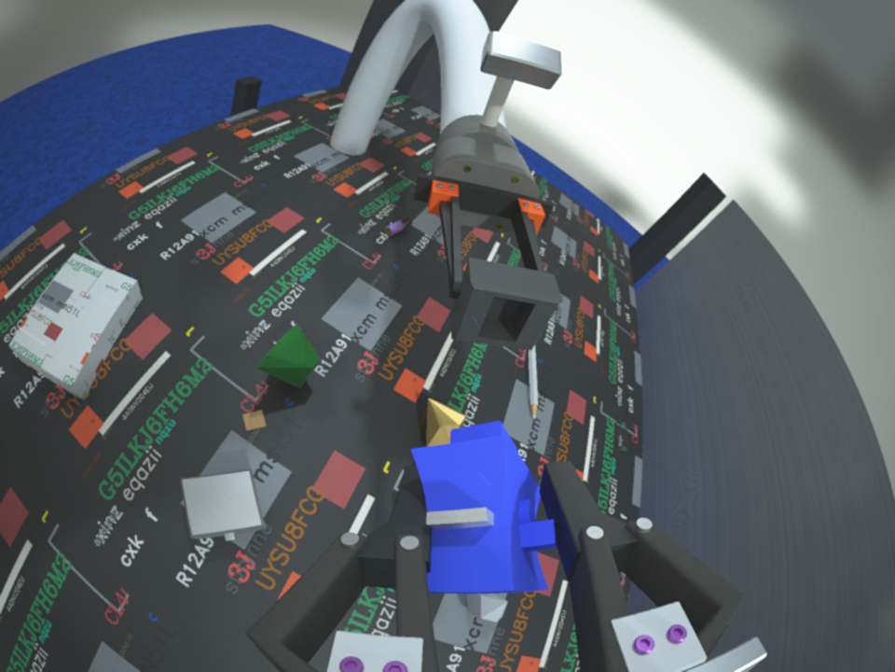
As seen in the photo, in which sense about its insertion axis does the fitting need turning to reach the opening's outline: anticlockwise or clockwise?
clockwise
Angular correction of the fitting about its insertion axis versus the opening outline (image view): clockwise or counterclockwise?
clockwise
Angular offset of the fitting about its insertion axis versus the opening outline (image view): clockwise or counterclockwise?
counterclockwise
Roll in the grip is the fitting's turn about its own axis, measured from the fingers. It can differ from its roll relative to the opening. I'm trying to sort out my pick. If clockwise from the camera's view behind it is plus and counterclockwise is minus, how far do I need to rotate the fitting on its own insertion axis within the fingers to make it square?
23°
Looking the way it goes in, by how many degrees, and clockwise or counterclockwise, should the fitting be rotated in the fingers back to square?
It should be rotated 23° clockwise back to square.
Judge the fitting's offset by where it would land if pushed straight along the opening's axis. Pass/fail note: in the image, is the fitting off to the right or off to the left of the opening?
Off to the left
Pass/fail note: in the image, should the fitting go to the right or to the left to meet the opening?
To the right
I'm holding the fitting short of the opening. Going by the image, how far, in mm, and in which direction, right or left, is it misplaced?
12 mm, left
